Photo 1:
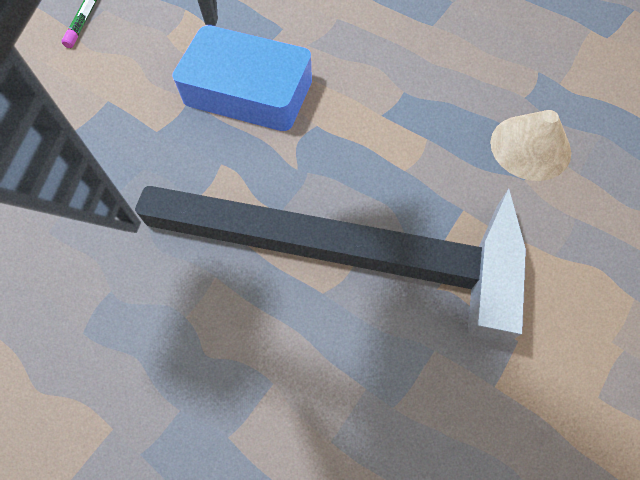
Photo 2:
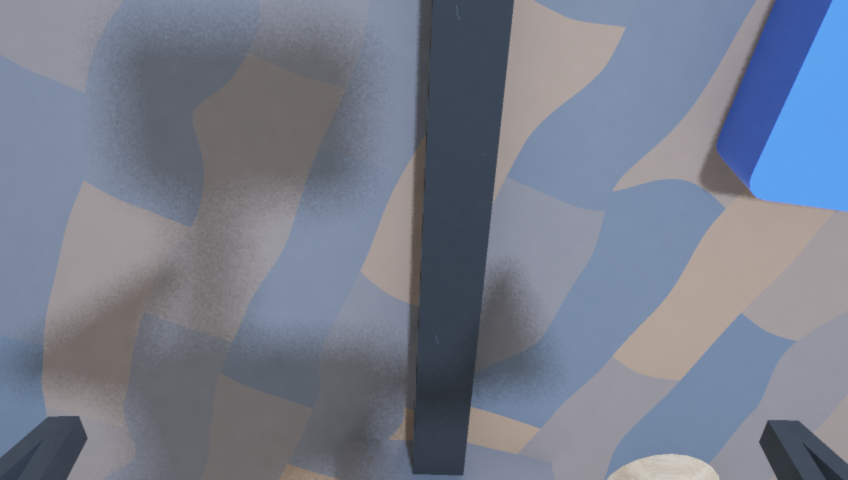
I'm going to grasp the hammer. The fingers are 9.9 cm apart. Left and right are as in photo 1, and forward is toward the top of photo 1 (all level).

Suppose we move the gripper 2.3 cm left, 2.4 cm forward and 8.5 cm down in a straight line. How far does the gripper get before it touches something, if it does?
All the way
